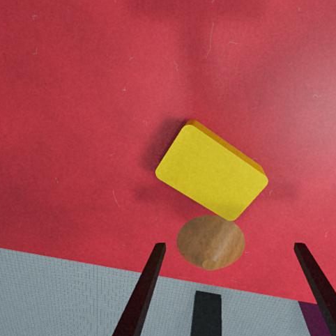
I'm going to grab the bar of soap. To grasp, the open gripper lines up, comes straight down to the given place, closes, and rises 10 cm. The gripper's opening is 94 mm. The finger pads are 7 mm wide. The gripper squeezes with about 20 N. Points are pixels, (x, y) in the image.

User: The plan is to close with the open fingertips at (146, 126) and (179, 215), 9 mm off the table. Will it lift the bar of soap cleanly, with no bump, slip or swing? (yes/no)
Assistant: no
